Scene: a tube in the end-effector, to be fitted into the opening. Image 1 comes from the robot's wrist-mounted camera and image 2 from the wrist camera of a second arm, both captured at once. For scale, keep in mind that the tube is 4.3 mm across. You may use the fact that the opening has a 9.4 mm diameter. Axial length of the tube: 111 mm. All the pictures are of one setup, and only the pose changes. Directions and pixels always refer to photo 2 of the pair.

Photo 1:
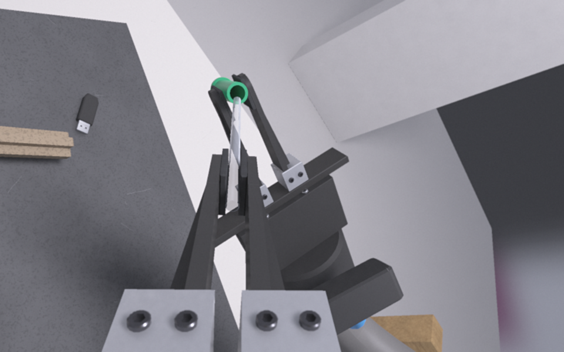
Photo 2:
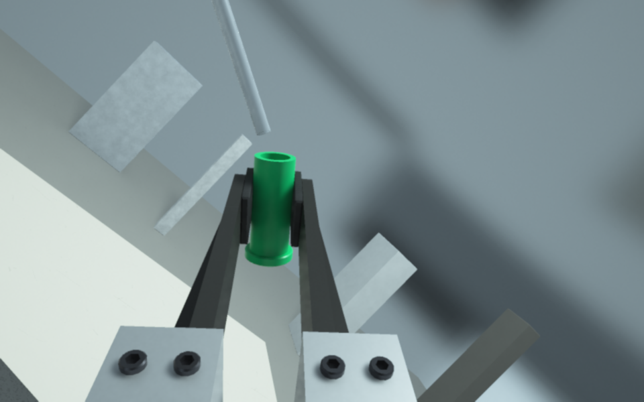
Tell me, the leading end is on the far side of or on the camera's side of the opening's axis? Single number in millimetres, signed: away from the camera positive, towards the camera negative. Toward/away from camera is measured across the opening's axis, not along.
-1.8
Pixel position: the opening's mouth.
(275, 156)
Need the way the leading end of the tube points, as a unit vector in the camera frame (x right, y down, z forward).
[0.26, 0.89, 0.37]

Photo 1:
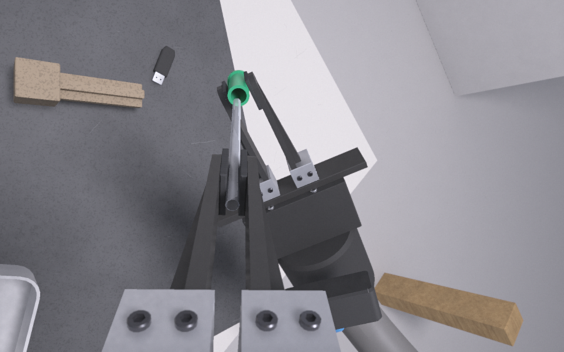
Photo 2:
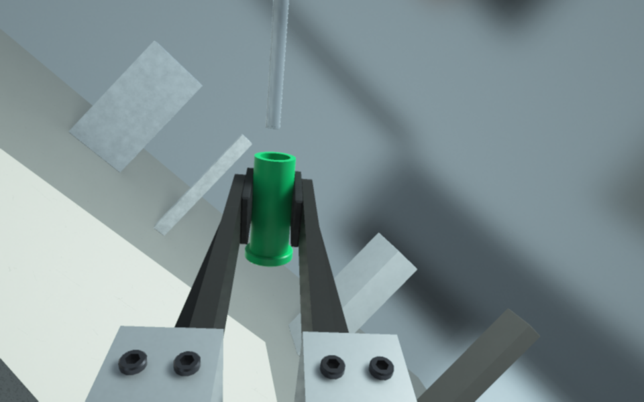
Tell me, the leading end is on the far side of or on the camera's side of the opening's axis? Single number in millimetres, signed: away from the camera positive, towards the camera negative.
-0.6
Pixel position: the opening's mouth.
(275, 156)
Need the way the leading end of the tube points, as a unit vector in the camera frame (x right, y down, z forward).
[-0.10, 0.94, 0.32]

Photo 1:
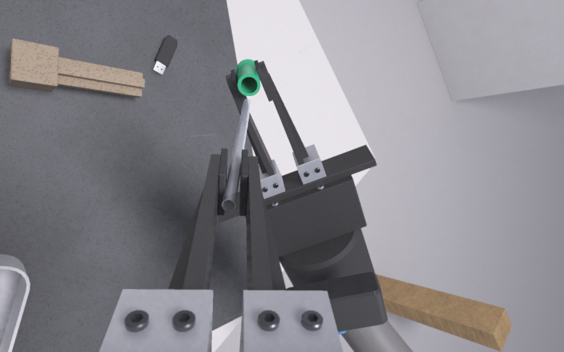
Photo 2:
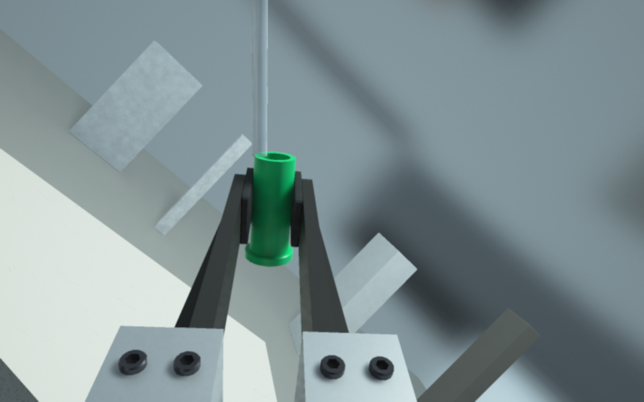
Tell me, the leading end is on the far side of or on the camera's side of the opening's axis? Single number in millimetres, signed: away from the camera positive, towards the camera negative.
-8.0
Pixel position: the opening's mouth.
(275, 156)
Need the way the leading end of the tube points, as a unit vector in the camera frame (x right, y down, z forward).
[-0.04, 0.95, 0.29]

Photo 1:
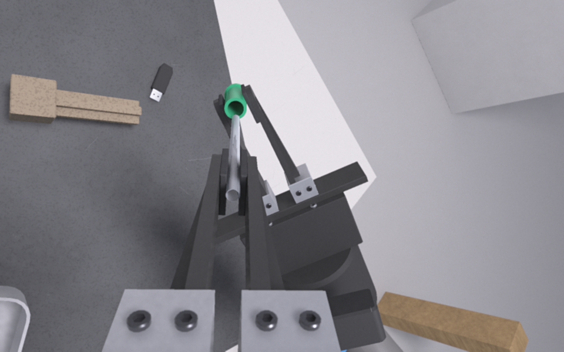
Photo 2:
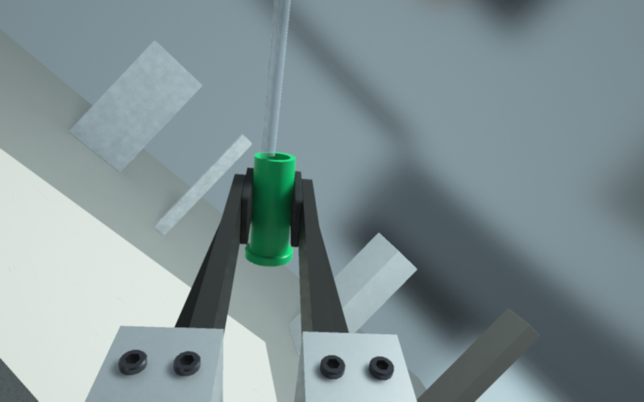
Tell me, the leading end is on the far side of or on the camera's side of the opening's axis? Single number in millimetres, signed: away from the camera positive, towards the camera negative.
-4.8
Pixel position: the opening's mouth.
(275, 156)
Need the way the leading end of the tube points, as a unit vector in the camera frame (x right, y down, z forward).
[-0.13, 0.96, 0.26]

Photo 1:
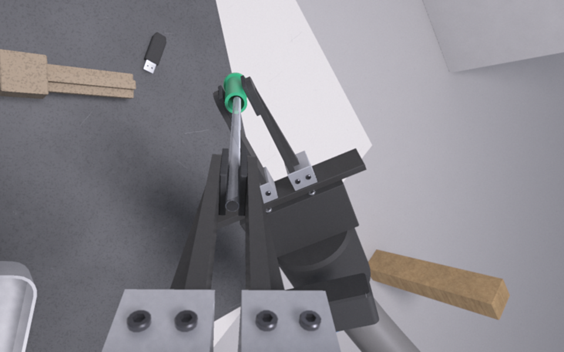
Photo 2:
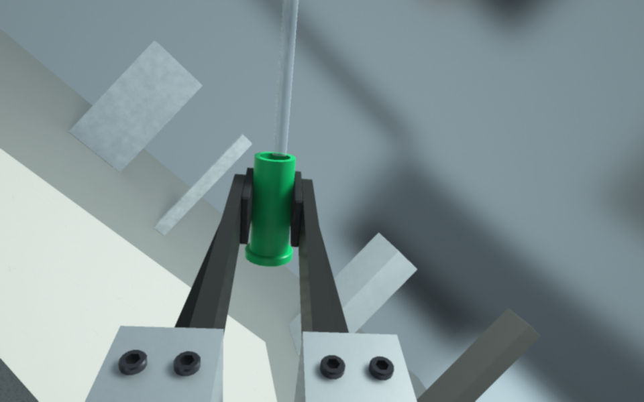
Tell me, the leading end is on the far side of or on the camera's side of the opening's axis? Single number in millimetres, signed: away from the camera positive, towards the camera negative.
+1.3
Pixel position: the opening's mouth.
(275, 156)
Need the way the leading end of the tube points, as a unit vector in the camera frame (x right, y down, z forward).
[-0.10, 0.96, 0.26]

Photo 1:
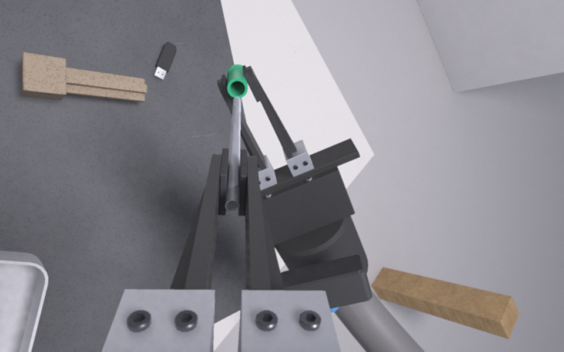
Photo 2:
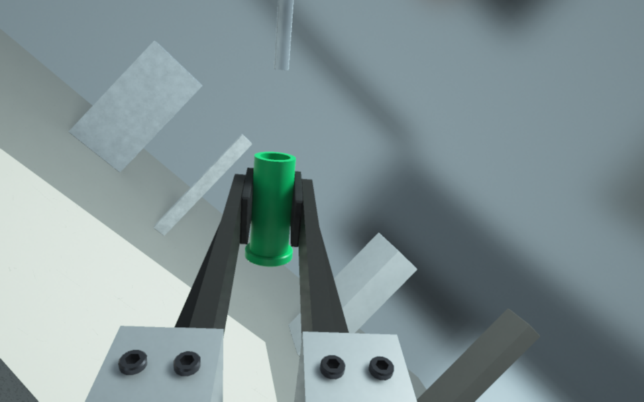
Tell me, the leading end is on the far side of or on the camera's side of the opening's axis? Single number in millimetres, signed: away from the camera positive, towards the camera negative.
0.0
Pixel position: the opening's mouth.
(275, 156)
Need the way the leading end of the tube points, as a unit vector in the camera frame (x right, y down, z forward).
[-0.10, 0.94, 0.32]
